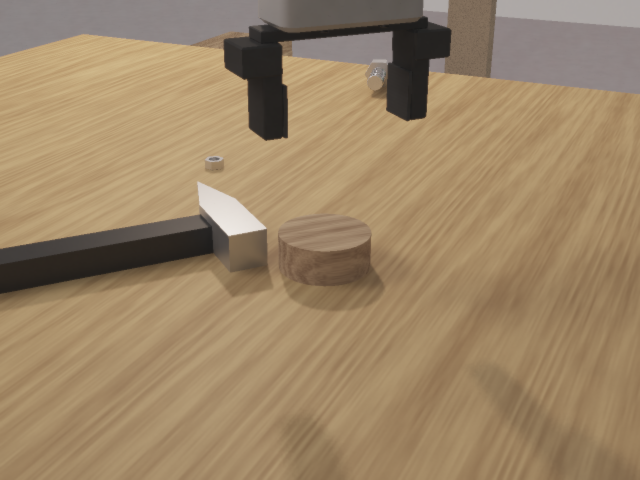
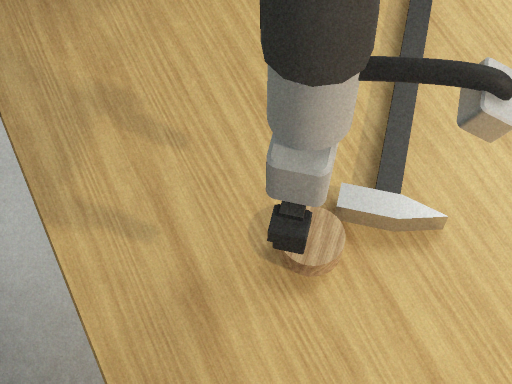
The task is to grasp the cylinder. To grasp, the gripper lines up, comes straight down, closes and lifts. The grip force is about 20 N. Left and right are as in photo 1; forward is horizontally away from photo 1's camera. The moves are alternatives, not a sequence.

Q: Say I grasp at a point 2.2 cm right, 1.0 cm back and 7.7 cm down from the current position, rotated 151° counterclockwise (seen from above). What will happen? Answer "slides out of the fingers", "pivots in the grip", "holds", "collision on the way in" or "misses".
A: collision on the way in

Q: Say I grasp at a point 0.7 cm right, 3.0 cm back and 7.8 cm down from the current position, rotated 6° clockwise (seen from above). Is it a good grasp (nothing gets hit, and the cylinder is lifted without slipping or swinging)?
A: No.

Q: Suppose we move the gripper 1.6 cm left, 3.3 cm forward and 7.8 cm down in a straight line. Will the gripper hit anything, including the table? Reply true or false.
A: true

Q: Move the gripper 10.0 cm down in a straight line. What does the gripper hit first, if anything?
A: The table

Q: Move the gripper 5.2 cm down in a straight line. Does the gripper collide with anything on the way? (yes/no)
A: no

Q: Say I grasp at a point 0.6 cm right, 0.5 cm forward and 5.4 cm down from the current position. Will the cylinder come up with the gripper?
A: No.

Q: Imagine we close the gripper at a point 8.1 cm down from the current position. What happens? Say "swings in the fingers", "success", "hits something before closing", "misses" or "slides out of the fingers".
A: success

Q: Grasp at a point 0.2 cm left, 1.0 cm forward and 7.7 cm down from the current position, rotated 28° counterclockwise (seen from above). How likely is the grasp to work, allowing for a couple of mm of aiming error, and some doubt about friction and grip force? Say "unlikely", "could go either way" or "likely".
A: likely

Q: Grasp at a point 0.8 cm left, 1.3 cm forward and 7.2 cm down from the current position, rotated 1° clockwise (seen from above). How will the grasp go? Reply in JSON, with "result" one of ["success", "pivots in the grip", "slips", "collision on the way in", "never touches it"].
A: {"result": "collision on the way in"}

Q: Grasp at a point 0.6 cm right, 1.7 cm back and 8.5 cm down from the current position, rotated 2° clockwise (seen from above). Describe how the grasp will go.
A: It slips out as the fingers close.
